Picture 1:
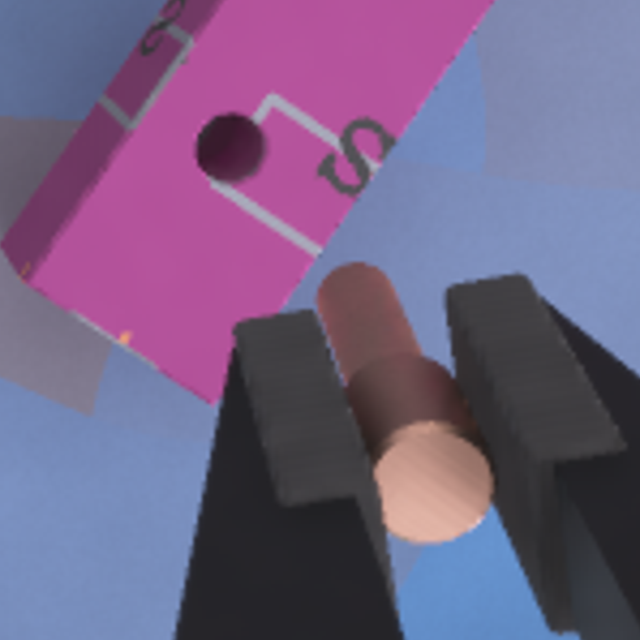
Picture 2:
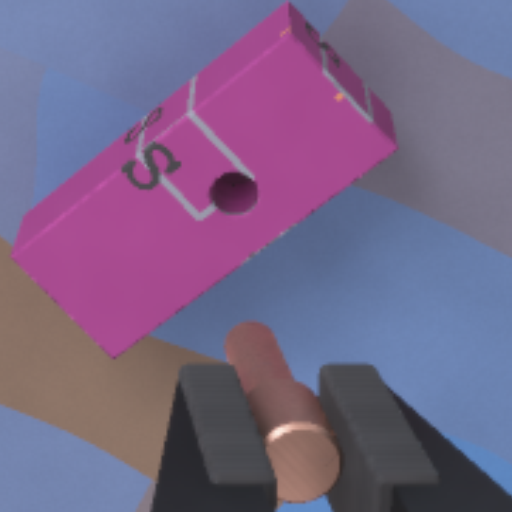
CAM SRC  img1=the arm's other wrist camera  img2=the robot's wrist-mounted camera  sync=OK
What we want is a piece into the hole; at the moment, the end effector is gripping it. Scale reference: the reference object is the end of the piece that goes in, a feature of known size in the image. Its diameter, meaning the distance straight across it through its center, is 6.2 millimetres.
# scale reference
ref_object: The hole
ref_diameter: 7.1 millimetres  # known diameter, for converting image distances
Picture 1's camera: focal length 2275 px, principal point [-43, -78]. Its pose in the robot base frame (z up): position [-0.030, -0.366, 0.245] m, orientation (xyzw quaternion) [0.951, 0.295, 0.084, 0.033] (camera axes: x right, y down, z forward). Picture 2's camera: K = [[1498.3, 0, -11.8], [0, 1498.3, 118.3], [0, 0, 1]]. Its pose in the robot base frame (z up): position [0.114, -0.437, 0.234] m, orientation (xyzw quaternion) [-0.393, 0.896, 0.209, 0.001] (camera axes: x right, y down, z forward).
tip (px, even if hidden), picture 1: [354, 294]
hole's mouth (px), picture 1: [230, 148]
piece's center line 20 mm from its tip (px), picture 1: [401, 414]
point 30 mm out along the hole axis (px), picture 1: [321, 222]
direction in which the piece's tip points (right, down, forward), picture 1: [0.00, -0.26, 0.96]
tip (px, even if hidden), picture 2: [249, 342]
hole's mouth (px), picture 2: [234, 195]
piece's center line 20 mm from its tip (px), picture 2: [280, 418]
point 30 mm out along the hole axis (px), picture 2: [230, 292]
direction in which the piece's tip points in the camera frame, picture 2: [0.00, -0.26, 0.96]
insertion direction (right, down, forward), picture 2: [0.17, -0.37, 0.91]
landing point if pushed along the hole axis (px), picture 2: [251, 186]
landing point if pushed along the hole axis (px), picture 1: [210, 169]
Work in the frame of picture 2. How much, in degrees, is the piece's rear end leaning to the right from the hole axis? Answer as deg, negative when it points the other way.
10
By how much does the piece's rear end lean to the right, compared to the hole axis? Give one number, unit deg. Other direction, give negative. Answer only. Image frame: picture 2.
10
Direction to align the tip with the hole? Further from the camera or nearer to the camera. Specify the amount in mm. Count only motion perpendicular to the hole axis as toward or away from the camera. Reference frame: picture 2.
2 mm further
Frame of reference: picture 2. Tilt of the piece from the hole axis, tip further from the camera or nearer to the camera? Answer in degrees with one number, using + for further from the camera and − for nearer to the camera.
7
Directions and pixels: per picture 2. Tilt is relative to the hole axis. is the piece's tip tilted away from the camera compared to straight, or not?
yes
